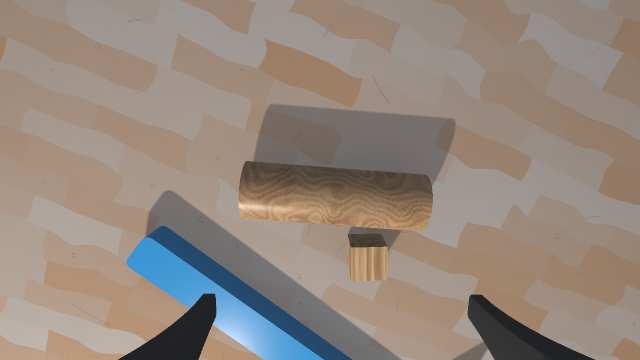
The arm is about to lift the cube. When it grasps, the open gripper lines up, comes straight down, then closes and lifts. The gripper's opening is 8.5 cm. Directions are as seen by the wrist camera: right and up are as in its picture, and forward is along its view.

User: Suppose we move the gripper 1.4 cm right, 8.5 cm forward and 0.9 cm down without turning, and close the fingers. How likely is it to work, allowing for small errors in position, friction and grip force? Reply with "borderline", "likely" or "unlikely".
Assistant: likely

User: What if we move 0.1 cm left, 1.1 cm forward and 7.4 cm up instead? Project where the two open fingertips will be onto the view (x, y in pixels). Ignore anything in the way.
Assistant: (222, 91) and (451, 94)
